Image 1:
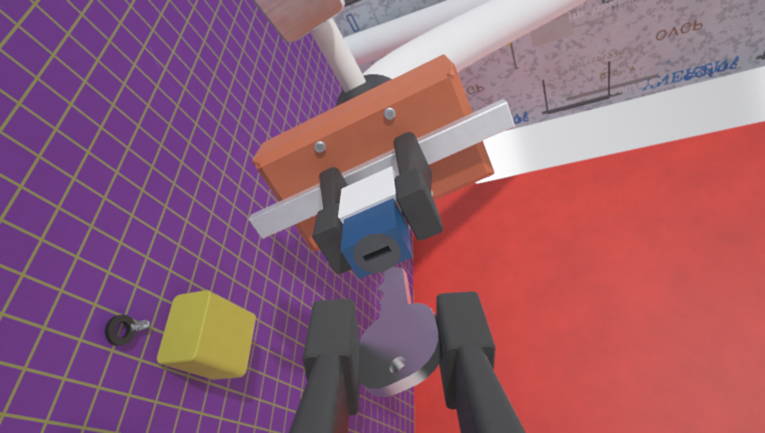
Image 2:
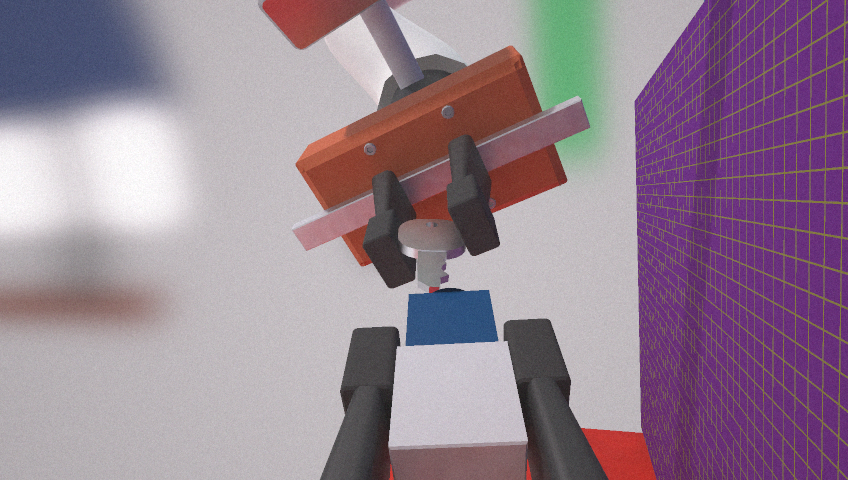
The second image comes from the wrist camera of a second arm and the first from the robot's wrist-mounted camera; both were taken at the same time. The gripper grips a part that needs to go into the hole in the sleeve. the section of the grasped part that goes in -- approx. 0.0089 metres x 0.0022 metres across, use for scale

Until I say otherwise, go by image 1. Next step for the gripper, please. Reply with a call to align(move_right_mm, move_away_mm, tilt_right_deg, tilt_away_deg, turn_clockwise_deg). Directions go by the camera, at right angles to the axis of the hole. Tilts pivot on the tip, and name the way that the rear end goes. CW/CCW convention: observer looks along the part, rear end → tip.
align(-3.9, 0.8, -1, 0, 6)

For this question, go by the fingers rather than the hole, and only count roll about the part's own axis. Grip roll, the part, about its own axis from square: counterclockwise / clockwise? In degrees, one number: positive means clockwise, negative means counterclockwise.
-28
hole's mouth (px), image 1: [376, 253]
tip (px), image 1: [390, 271]
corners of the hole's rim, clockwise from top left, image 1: [362, 256], [388, 245], [391, 251], [365, 262]
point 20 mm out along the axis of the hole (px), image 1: [378, 293]
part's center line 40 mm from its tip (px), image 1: [402, 382]
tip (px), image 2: [434, 290]
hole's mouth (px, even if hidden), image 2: [450, 312]
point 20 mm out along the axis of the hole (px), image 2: [447, 269]
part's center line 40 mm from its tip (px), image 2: [431, 224]
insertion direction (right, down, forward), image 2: [-0.01, 0.48, -0.87]
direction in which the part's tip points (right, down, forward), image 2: [0.00, 0.47, -0.88]
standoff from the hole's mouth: 11.1 mm
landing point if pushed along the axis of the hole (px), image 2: [434, 316]
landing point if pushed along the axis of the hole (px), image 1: [389, 250]

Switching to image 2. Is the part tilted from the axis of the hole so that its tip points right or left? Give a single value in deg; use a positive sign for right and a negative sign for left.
1

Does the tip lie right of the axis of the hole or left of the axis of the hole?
left
